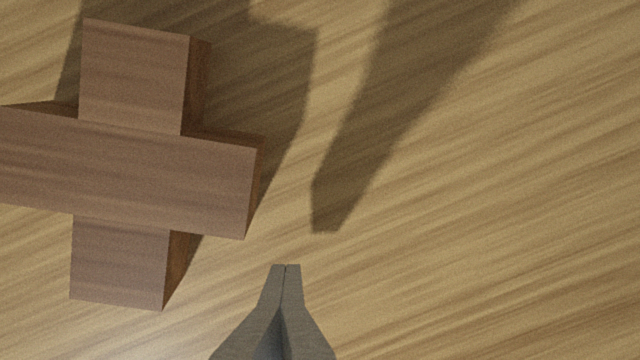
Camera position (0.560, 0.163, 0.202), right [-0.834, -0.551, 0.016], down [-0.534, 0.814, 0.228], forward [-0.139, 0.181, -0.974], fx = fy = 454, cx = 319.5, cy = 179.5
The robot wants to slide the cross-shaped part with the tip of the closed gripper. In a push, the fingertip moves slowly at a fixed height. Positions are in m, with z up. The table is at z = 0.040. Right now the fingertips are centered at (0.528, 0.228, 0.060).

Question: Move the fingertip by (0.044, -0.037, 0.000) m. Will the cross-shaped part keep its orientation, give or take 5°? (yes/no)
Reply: no

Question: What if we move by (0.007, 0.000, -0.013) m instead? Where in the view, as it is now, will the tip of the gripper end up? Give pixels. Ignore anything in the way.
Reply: (272, 264)
